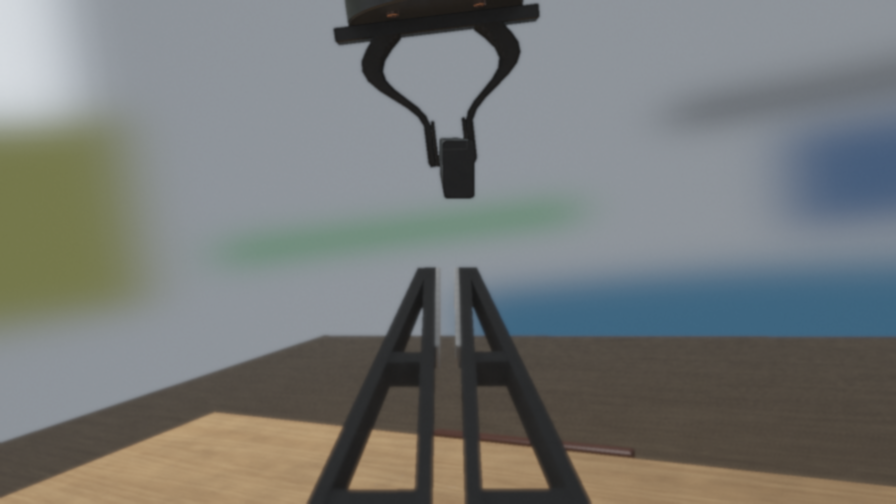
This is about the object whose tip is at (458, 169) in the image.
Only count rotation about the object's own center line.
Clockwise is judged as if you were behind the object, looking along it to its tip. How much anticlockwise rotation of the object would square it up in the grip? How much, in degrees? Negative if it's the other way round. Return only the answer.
-5.9
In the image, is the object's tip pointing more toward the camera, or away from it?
toward
